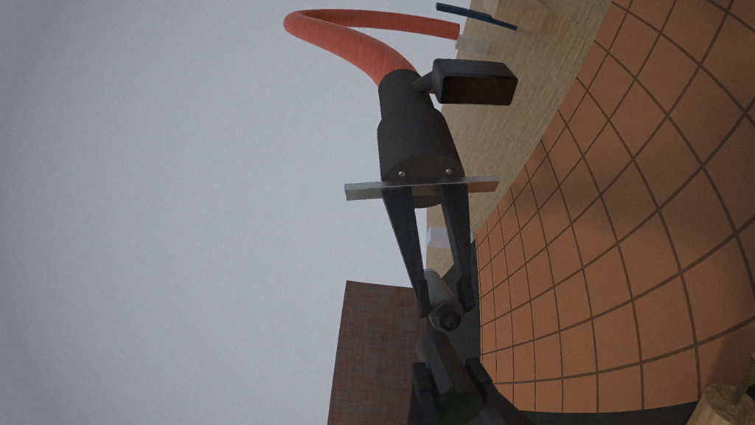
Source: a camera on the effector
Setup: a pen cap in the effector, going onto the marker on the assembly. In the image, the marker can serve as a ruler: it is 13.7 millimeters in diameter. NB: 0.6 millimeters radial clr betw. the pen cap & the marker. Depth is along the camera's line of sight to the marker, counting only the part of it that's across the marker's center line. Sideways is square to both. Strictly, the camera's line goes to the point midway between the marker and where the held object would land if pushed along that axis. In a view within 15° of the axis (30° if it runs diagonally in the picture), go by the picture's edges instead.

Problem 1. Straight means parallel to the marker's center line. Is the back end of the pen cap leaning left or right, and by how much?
Right, 2°

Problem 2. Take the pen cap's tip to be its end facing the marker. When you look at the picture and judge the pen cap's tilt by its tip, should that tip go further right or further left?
The tip should go further right.

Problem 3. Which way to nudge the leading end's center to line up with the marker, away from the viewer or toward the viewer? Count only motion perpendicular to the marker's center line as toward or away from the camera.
toward

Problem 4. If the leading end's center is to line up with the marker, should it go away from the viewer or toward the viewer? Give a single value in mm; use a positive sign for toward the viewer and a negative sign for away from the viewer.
6

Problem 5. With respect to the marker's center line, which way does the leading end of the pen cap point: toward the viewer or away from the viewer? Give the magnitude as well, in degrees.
toward, 2°

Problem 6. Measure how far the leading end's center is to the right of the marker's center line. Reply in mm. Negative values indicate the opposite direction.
-14

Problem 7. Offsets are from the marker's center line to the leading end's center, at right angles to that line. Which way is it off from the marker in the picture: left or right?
Left
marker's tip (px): [452, 325]
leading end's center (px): [432, 345]
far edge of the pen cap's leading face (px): [438, 358]
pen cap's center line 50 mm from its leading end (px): [457, 404]
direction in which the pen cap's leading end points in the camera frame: [-0.01, -0.03, 1.00]
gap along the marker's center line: 1 mm
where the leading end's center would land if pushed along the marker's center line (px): [432, 344]
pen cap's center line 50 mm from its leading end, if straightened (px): [450, 403]
